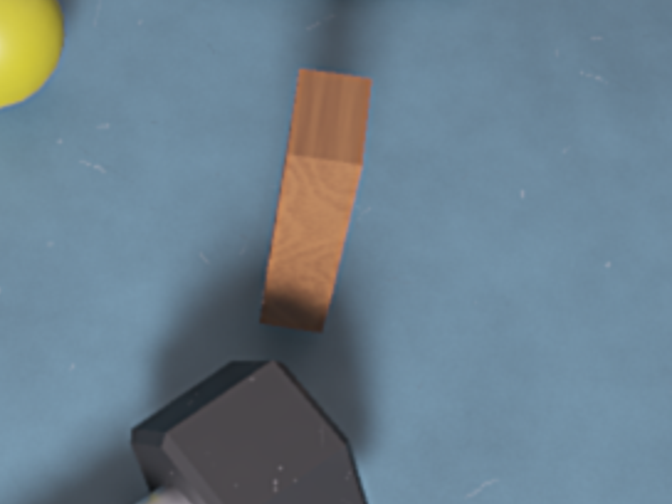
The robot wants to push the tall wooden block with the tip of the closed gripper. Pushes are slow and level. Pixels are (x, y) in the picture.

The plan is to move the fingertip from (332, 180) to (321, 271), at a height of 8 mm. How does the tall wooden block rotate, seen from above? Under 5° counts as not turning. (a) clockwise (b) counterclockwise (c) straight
a
